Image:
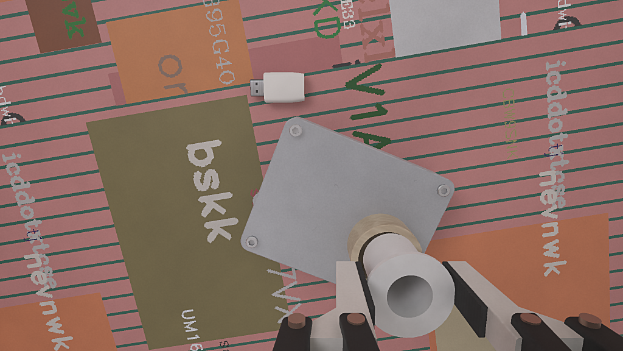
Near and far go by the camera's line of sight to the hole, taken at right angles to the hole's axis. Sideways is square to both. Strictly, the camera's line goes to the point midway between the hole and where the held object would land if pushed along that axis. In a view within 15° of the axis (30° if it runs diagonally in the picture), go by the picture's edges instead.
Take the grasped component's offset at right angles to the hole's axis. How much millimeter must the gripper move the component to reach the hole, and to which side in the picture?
1.2 mm to the left
